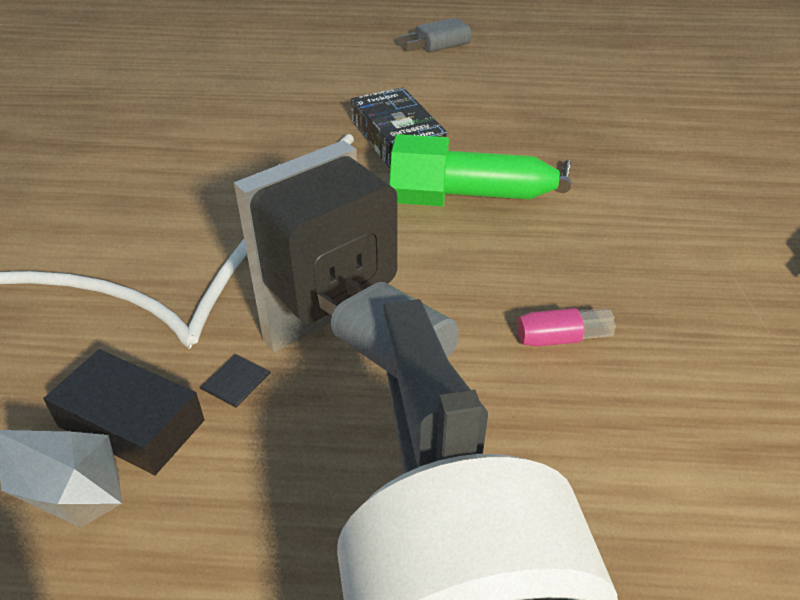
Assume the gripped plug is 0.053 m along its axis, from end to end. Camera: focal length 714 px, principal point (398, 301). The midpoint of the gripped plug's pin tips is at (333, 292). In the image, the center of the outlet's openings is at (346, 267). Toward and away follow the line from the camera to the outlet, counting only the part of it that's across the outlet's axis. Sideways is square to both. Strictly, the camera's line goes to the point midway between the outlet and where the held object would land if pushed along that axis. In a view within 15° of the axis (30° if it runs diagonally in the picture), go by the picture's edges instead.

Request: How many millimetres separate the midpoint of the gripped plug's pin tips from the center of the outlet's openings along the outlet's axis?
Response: 9.3 mm
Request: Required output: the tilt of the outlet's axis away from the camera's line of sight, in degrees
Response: 50
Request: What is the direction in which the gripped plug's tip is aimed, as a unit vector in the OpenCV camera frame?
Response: [-0.64, -0.37, 0.67]
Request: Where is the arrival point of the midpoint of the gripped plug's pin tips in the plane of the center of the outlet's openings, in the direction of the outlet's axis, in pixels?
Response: (319, 279)
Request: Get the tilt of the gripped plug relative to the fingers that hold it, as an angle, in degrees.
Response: 32
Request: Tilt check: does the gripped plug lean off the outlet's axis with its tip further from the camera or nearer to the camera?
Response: Further
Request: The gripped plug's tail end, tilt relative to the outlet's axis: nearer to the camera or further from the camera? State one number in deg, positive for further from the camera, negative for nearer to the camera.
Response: -8
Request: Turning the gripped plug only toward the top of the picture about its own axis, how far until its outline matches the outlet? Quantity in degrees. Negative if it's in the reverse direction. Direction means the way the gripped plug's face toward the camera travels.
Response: 0
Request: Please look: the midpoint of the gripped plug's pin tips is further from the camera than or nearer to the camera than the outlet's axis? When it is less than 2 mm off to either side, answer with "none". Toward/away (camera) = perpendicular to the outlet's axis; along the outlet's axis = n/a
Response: Nearer
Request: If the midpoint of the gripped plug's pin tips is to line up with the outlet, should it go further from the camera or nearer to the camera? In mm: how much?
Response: 7.2 mm further
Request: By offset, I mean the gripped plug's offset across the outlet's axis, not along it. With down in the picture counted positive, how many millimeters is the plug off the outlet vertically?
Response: 10.2 mm
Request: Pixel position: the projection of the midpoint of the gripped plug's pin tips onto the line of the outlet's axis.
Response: (360, 280)
